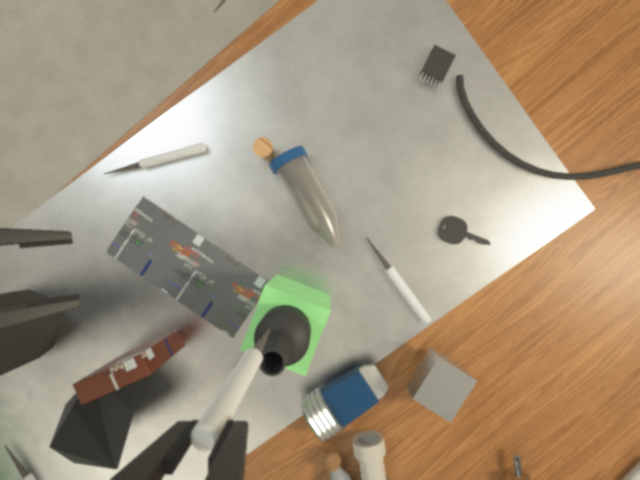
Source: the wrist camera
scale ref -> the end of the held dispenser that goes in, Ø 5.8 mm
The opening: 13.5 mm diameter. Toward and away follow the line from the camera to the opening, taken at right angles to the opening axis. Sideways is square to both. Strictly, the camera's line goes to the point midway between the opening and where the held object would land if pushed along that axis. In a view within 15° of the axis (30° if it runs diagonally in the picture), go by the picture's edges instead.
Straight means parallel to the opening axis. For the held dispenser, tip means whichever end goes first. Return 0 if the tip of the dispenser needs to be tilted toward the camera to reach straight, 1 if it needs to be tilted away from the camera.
1
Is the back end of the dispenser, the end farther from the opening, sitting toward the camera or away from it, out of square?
Away from it
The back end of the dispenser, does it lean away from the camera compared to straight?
Yes
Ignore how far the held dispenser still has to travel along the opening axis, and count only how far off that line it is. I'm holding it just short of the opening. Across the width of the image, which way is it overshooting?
To the left.
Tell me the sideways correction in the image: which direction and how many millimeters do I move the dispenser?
Right, 9.3 mm
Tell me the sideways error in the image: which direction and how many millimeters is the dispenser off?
Left, 9.3 mm
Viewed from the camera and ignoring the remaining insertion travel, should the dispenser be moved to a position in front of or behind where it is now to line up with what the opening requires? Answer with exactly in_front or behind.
behind
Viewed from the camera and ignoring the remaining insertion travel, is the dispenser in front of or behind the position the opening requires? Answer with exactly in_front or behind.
in_front
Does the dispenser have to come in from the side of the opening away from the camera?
No
